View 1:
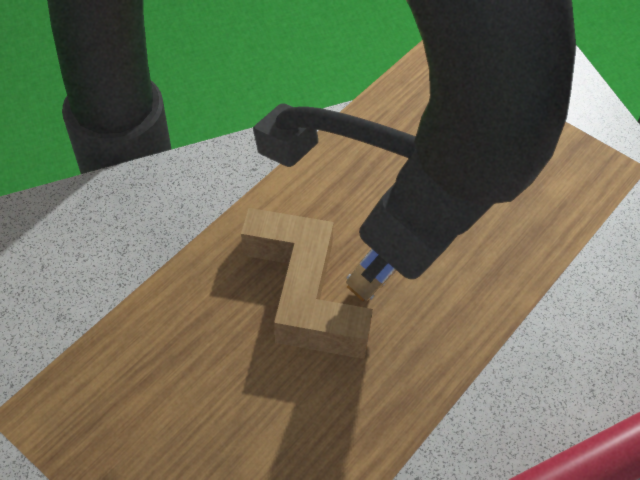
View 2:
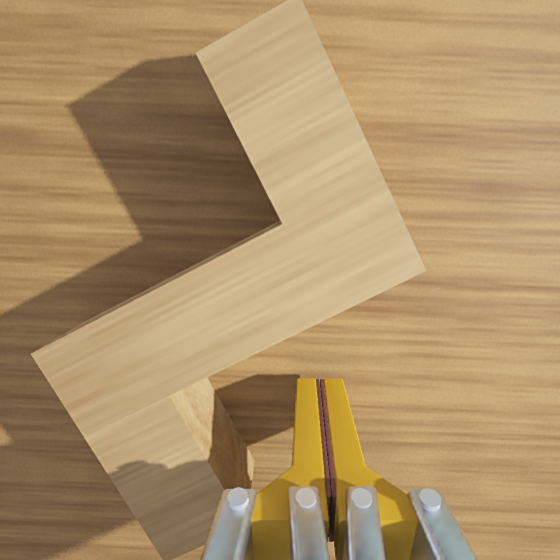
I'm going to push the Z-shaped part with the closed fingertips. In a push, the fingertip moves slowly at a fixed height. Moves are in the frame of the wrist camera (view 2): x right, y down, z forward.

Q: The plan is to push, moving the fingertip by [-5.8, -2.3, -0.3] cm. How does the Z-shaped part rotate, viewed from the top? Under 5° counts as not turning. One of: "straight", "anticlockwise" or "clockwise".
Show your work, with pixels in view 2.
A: The push goes from [318, 400] to [135, 330].
In view 2, it goes mostly left.
The center of mass is at [231, 299]. Projected to the push's height, it's at [234, 293].
The push's line passes below the center of mass.
Pushing left, below the center of mass, turns it clockwise.
Answer: clockwise
